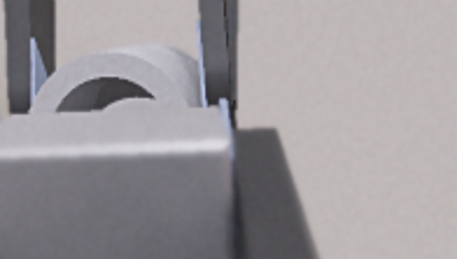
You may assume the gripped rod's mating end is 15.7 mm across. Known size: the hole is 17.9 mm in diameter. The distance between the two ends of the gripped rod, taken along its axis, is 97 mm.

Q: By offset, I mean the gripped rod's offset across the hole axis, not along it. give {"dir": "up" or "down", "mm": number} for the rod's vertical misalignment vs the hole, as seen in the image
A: {"dir": "down", "mm": 0.7}
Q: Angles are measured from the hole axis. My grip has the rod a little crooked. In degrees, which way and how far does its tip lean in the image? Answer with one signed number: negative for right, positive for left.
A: 6°
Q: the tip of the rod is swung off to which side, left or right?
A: left
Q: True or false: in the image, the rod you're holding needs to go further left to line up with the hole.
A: True
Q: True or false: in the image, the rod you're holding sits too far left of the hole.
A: False
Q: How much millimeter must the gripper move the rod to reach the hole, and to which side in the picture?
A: 6.8 mm to the left
